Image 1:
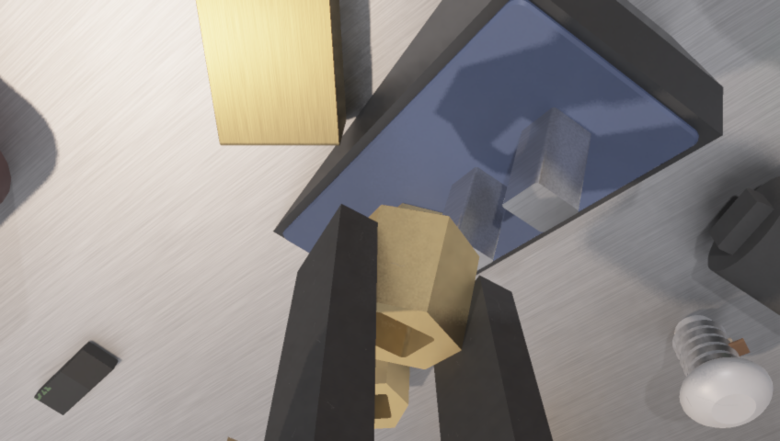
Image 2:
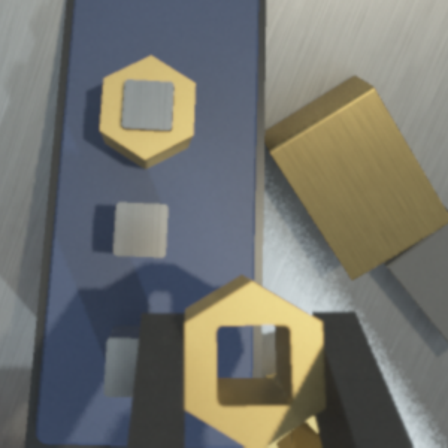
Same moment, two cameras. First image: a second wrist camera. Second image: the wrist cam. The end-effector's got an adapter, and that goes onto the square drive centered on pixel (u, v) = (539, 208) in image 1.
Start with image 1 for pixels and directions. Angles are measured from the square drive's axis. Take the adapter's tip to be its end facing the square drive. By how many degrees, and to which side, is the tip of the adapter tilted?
3° to the left
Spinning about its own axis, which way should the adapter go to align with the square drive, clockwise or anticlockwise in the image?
It should go clockwise.
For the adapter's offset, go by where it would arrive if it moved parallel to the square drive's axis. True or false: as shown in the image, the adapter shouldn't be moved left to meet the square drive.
True
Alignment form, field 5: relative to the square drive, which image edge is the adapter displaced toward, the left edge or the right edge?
Left edge
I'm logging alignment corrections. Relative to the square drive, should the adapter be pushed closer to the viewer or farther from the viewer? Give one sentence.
It should be pushed farther from the viewer.
